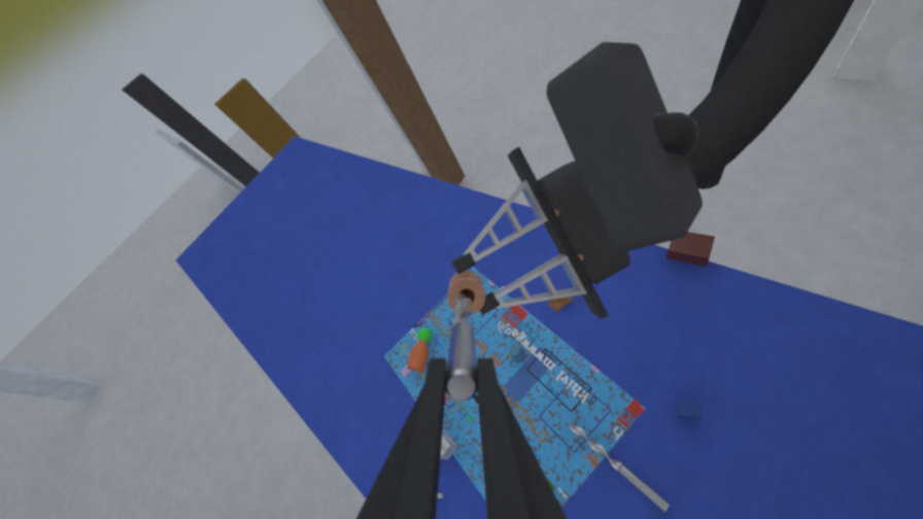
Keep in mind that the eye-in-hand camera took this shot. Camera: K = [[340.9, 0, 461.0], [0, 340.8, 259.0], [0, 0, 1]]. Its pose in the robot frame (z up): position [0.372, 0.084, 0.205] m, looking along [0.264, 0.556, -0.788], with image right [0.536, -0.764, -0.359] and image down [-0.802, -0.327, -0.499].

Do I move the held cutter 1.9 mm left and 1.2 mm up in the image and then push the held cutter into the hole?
Not yet. That move goes the wrong way. Move the held cutter 1.9 mm right and 1.2 mm up in the image. Then slide it straight in.
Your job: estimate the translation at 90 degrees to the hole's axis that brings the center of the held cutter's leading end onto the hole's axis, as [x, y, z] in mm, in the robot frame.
[1.9, -1.2, 0.0]
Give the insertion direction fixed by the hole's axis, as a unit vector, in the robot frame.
[0.38, 0.60, -0.71]
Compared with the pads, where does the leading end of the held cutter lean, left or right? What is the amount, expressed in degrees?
right, 0.7°
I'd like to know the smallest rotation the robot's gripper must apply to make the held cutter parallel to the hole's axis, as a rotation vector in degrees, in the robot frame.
[1, -1, 0]
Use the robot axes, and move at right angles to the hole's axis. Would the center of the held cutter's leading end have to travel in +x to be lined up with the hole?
yes
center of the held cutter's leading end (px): (463, 299)
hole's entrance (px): (466, 297)
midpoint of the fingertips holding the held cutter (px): (461, 368)
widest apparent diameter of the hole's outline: 17 px
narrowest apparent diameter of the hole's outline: 16 px
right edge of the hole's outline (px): (474, 297)
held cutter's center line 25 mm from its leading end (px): (463, 309)
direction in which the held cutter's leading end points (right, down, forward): [0.01, -0.12, 0.99]
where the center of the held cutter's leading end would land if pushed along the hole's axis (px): (463, 298)
